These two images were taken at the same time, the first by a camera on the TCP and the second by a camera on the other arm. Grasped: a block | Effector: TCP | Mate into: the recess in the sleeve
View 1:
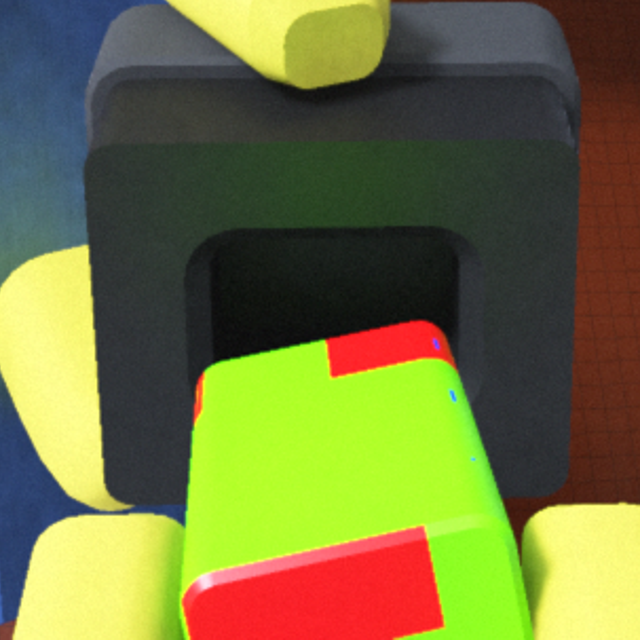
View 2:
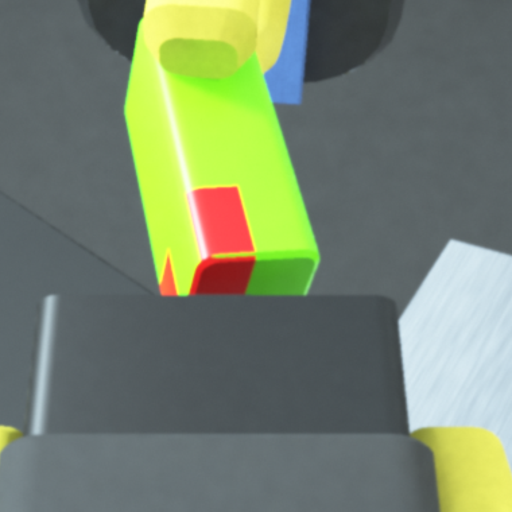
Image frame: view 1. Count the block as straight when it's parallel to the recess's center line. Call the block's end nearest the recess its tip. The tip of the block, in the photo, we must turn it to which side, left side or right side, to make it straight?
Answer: right
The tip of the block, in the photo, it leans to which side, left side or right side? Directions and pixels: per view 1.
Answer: left
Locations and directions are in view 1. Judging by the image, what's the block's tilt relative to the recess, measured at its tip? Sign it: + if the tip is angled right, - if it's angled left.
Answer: -3°
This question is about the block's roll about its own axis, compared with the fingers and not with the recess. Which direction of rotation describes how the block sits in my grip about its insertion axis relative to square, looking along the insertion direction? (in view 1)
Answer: Counterclockwise
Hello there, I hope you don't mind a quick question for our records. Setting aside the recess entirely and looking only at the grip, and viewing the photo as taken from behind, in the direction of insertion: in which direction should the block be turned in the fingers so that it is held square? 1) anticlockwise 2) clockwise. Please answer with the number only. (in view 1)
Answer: 2
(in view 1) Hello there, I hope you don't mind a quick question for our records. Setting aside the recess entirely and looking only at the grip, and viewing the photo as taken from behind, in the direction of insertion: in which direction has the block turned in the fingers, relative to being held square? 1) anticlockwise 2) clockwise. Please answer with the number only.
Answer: 1
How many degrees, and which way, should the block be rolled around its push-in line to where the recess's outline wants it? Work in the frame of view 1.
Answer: 10° clockwise.
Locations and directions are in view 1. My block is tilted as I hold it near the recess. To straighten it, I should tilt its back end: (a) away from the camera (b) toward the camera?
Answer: a
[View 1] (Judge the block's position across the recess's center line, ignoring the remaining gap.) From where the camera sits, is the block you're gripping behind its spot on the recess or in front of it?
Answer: Behind
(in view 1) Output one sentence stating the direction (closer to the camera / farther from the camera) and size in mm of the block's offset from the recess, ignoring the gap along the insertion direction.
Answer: The block is 2 mm farther from the camera.
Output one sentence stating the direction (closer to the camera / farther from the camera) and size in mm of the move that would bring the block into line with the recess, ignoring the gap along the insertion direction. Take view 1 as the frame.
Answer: Move it 2 mm closer to the camera.
